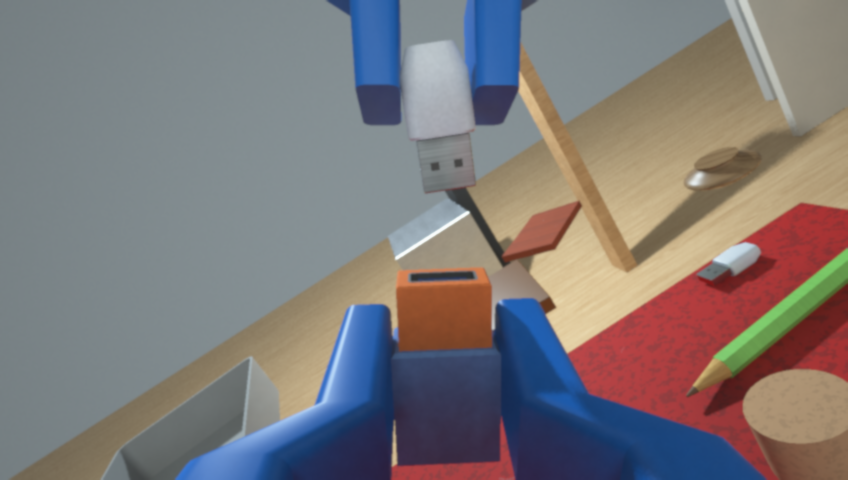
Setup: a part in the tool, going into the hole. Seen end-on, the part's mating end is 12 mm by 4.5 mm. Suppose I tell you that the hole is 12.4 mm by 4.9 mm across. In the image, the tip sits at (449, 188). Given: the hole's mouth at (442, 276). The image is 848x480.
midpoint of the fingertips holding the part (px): (435, 106)
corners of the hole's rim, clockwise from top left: (410, 273), (472, 271), (475, 279), (410, 281)
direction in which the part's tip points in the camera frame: [0.15, 0.97, 0.21]
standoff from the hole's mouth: 13.7 mm
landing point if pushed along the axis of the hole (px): (450, 246)
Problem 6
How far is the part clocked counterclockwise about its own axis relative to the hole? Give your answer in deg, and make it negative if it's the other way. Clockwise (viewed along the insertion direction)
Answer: +1
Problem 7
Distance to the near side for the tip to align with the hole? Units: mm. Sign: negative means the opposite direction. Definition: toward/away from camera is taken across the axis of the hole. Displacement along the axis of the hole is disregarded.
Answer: +21.8
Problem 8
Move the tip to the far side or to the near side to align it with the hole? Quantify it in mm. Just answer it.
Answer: near side, 21.8 mm
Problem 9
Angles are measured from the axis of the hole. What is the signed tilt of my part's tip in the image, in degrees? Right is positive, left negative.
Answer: 7°
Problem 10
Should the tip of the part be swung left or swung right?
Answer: It should be swung left.
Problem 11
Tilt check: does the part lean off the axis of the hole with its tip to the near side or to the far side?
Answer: near side
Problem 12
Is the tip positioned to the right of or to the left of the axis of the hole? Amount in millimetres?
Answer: right, 2.0 mm
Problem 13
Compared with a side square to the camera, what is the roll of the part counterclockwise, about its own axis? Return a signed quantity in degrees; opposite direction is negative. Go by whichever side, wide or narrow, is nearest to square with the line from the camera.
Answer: +4
